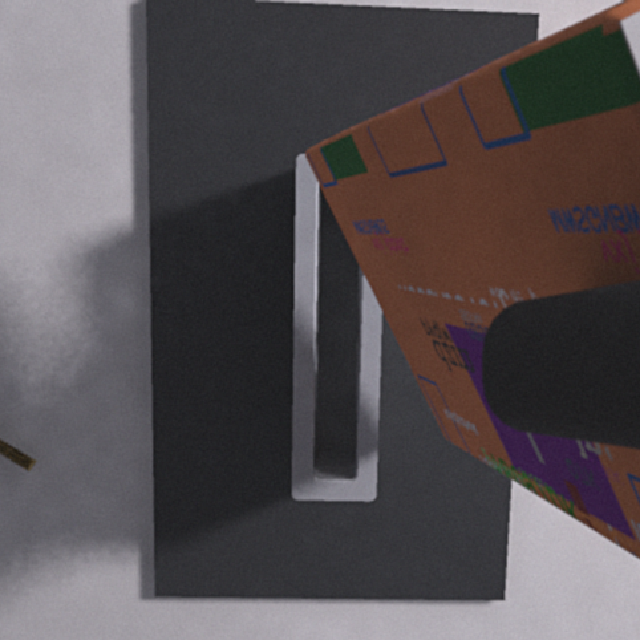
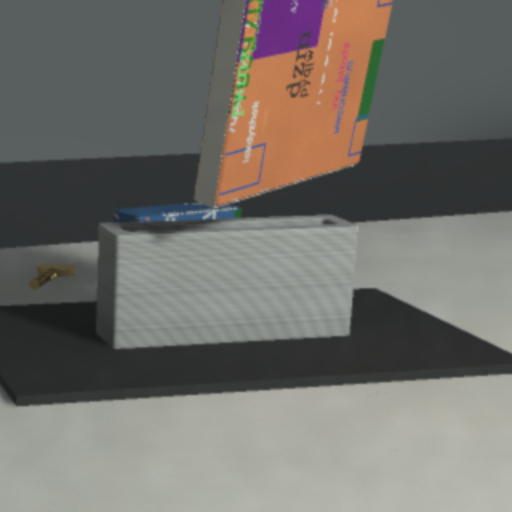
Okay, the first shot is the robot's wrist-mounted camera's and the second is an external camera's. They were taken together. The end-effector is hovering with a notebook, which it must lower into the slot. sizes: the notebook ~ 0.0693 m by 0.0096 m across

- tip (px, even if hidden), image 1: (396, 293)
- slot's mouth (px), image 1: (337, 333)
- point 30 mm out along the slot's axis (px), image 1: (337, 350)
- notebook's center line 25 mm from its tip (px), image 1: (434, 301)
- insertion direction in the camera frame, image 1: [-0.05, -0.18, 0.98]
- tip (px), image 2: (279, 180)
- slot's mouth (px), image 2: (228, 224)
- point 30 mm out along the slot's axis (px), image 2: (234, 128)
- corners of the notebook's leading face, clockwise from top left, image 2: (195, 199), (337, 156), (356, 164), (214, 208)
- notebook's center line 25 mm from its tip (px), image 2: (294, 101)
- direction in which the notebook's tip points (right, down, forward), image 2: [-0.08, 0.86, 0.50]
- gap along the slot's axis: 15.4 mm
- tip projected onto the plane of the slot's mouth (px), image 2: (276, 230)
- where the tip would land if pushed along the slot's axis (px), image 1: (392, 288)
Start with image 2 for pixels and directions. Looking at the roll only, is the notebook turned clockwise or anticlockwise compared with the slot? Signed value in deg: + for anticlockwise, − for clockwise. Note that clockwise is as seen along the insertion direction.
29
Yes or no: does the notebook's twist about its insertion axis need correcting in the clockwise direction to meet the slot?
Yes
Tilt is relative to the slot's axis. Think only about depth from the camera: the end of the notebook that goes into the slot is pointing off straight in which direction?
Away from the camera
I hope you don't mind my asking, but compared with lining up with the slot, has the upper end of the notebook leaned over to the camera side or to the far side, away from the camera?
Camera side
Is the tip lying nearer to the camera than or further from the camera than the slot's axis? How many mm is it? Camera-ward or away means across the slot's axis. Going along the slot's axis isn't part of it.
7.1 mm nearer
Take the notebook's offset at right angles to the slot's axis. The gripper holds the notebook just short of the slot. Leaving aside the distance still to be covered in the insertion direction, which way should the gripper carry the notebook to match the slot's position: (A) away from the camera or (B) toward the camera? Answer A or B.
A
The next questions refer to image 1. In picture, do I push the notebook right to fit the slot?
No
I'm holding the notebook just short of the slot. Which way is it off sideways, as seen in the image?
Right.
